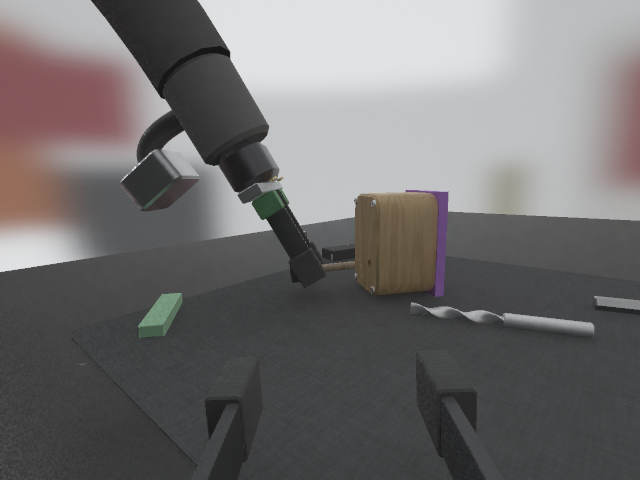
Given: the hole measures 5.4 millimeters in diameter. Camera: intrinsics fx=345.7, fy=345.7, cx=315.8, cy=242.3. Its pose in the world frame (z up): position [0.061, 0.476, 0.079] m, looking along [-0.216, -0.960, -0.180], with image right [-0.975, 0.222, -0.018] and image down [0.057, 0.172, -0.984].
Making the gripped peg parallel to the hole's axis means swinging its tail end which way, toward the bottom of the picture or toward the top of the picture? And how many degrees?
2° up

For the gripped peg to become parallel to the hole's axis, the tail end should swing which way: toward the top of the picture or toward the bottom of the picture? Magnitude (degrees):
2° up

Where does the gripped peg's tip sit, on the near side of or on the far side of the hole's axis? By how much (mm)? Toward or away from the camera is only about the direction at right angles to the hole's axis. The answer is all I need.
2.6 mm to the far side

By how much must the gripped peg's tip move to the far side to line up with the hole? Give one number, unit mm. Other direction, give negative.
-2.6

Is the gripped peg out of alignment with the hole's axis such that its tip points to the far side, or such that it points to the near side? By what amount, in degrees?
15° to the near side

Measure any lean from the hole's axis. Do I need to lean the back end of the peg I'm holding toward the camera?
Yes.

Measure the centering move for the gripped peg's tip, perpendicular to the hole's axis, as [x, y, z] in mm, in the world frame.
[0.0, 2.5, 0.7]

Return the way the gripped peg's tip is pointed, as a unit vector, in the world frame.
[-0.97, 0.24, 0.09]

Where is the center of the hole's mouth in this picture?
(369, 263)

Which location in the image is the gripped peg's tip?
(354, 264)

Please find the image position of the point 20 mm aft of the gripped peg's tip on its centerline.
(325, 267)

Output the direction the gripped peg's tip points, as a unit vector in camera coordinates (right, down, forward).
[0.99, -0.11, -0.04]

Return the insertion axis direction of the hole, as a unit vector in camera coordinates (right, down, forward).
[0.97, -0.06, 0.22]

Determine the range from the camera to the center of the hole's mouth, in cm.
23.7 cm

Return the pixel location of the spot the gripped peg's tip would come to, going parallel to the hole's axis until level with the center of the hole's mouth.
(368, 263)

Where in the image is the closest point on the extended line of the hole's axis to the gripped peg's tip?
(356, 264)

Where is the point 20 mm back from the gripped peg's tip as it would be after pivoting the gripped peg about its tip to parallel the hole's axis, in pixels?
(326, 266)
